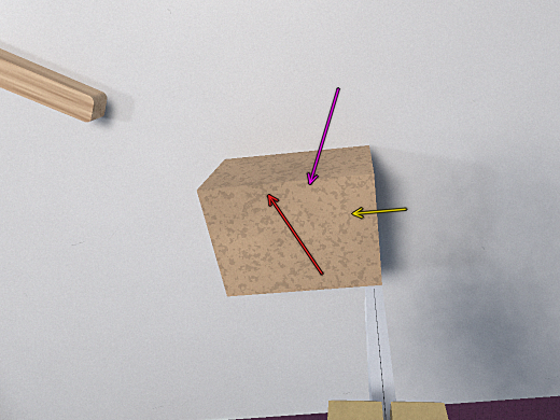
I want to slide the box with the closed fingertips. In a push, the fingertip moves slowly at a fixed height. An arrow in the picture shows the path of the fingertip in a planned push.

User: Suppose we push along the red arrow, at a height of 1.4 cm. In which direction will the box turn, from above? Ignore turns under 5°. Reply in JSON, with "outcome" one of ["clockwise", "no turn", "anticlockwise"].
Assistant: {"outcome": "clockwise"}
